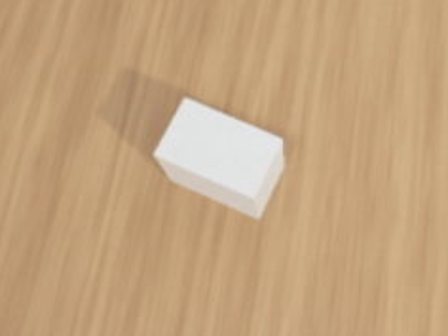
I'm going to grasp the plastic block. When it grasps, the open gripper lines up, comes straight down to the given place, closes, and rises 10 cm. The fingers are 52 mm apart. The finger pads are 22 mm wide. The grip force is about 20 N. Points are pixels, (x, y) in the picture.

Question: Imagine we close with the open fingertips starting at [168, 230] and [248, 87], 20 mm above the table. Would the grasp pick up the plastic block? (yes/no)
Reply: yes
